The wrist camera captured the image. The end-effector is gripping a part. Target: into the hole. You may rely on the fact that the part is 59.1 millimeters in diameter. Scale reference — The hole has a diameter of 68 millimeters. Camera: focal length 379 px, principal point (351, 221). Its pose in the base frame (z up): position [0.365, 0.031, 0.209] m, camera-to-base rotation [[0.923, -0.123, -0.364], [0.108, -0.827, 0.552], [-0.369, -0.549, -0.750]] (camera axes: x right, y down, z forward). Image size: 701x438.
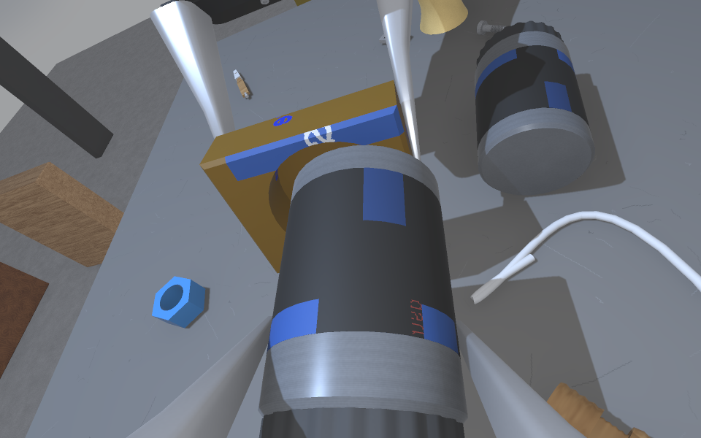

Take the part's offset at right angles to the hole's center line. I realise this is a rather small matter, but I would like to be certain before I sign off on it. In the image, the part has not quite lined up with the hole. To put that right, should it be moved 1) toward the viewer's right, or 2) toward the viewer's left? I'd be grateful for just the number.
2

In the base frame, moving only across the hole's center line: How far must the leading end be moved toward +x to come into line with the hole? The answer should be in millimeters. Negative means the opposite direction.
-16.8

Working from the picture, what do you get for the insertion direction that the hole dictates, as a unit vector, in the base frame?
[-0.15, 0.97, -0.20]

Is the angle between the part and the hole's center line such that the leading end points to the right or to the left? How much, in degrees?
left, 1°

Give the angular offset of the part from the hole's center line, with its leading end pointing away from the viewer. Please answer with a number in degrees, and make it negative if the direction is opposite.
-13

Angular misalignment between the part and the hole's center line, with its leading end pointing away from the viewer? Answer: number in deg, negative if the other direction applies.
-13

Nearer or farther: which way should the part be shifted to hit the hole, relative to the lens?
Farther

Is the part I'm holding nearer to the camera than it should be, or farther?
It's nearer than it should be.

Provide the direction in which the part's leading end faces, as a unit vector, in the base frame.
[-0.08, 1.00, 0.00]

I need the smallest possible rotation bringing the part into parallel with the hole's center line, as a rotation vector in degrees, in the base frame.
[-12, -1, 5]

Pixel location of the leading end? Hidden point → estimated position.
(365, 194)

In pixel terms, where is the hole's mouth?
(340, 204)

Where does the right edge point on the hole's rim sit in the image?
(411, 208)

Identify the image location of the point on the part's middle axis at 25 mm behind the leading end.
(364, 246)

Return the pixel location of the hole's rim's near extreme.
(342, 141)

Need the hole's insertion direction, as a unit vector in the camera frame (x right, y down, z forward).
[0.04, -0.67, 0.74]

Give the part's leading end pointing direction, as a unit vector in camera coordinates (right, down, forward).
[0.03, -0.82, 0.58]

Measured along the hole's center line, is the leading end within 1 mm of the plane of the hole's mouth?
no

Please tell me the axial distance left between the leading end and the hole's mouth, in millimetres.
14.8 mm

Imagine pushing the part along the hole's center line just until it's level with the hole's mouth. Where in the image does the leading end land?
(365, 174)

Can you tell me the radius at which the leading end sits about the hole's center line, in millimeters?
21.4 mm
